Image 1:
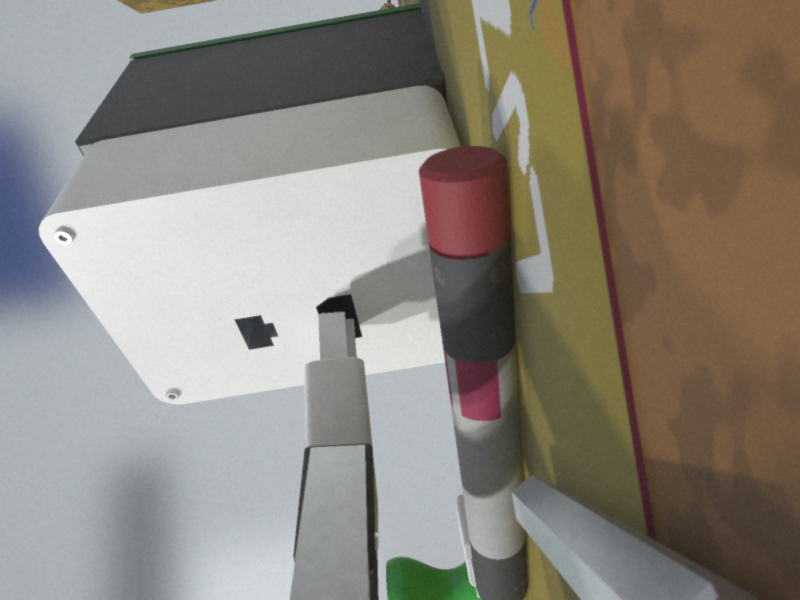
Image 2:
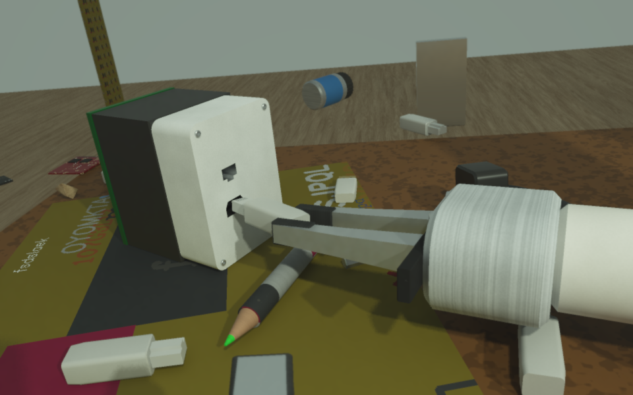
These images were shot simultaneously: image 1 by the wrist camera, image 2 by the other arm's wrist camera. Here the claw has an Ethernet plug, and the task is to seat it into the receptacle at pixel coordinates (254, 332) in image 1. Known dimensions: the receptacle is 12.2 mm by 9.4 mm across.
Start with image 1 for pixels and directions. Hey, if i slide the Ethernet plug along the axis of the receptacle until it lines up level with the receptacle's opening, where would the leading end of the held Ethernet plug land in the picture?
x=332, y=317

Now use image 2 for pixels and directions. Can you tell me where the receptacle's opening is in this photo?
x=229, y=171

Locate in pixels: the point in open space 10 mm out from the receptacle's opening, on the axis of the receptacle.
x=241, y=174

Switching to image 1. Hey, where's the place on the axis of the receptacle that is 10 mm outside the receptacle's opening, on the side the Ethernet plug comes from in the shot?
x=250, y=361

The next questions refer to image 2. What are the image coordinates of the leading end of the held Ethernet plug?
x=239, y=203

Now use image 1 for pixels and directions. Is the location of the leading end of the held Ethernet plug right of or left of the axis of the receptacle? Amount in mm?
Right, 20 mm

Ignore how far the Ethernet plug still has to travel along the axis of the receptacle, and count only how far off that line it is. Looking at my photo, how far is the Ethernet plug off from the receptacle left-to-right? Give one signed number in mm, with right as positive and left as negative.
+20 mm

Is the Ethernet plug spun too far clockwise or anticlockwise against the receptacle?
clockwise

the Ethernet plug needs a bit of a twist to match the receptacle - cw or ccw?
ccw

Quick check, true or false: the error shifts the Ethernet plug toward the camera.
True

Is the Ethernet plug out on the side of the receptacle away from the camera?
No

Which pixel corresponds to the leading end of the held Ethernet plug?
x=332, y=325

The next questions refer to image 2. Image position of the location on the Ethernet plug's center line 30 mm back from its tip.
x=270, y=215

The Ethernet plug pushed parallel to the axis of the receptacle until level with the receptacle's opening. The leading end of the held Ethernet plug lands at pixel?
x=235, y=202

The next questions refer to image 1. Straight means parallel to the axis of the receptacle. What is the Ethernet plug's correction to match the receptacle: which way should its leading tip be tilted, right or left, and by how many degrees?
Right, 3 degrees

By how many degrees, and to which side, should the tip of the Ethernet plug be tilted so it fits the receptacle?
3° to the right

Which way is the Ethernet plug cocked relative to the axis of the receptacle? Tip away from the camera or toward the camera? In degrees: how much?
Toward, 9°

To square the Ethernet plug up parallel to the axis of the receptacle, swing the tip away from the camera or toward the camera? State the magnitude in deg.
Away, 9°

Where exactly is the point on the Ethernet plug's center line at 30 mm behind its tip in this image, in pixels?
x=339, y=432

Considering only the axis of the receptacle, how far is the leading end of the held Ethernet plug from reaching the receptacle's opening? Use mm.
3 mm

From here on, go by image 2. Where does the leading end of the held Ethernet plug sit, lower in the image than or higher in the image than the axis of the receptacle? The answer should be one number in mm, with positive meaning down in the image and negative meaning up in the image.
18

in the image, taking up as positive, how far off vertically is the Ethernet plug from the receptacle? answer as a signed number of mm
-18 mm
